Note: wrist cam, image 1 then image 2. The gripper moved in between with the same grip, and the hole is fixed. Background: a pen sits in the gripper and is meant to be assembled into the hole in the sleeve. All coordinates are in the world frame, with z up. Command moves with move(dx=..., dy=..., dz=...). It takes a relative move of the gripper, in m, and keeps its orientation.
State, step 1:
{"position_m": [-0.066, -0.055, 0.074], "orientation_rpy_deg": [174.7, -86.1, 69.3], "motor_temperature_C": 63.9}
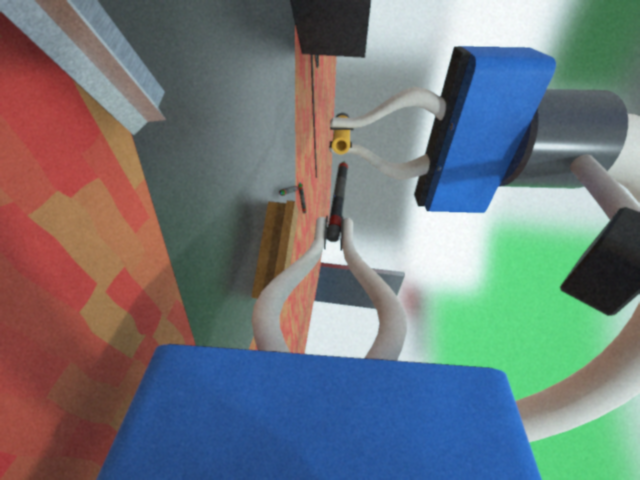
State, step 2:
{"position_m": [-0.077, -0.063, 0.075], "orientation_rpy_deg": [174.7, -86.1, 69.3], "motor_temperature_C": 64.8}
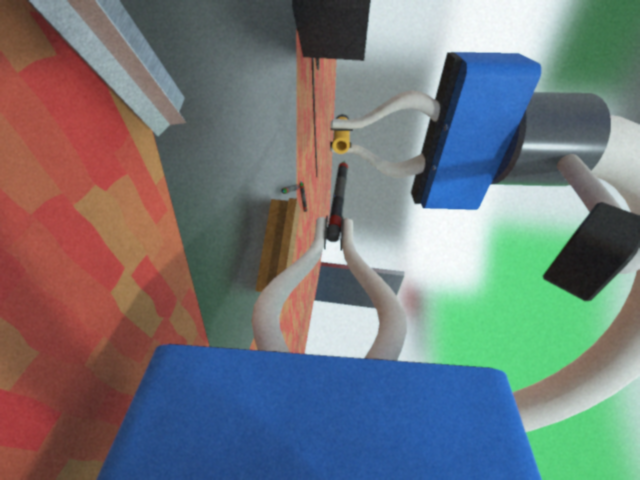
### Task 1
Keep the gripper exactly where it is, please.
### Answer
move(dx=0.000, dy=0.000, dz=0.000)

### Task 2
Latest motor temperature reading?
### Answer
64.8 C
